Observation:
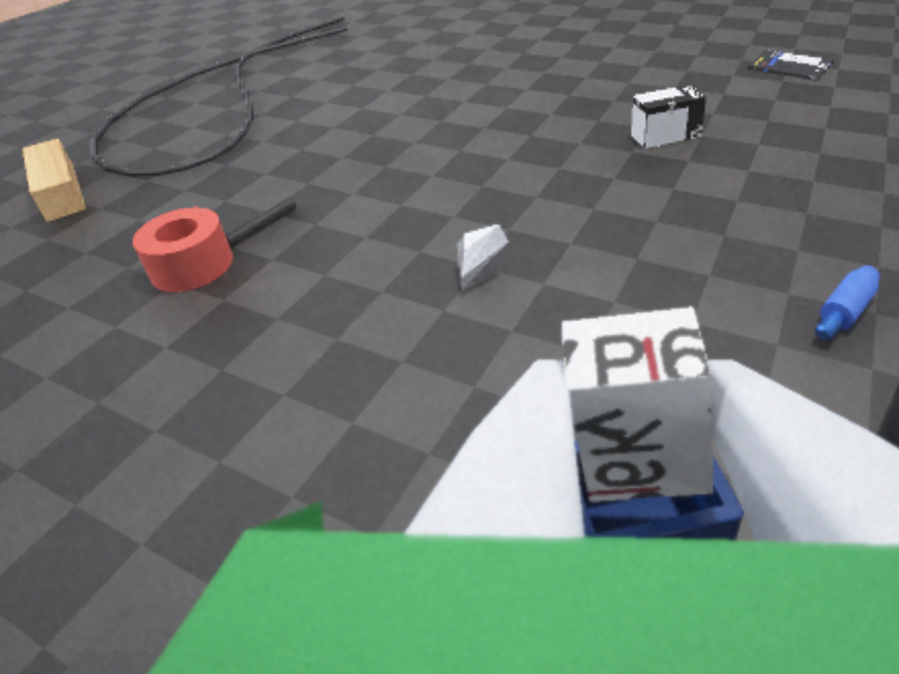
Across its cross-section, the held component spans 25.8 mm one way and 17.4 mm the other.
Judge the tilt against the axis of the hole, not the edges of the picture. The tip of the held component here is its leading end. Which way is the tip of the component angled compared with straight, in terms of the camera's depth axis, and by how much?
Away from the camera, 4°

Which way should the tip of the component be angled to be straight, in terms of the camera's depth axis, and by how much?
Toward the camera, 4°

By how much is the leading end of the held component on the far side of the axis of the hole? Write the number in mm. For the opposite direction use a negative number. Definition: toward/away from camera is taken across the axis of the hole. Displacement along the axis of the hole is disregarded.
-0.3

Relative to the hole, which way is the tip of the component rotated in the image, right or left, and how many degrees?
Right, 7 degrees

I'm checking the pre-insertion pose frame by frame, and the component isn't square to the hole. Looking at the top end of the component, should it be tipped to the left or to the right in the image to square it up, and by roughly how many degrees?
To the right, about 7°

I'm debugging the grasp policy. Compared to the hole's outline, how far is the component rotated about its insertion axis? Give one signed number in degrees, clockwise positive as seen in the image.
14°

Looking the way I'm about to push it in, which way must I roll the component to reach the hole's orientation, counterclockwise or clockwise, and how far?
Counterclockwise, 14°.

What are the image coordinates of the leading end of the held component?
(645, 462)

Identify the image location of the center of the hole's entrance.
(643, 478)

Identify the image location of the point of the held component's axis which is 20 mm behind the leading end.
(638, 406)

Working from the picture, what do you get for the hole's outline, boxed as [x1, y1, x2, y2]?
[568, 429, 724, 533]

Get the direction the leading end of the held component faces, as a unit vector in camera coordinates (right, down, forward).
[0.21, 0.77, 0.60]

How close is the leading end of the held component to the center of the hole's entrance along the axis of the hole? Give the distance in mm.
6.5 mm

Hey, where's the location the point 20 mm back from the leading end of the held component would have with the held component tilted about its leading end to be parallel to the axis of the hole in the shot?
(651, 402)

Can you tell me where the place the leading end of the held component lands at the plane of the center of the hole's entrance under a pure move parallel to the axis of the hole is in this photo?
(643, 479)
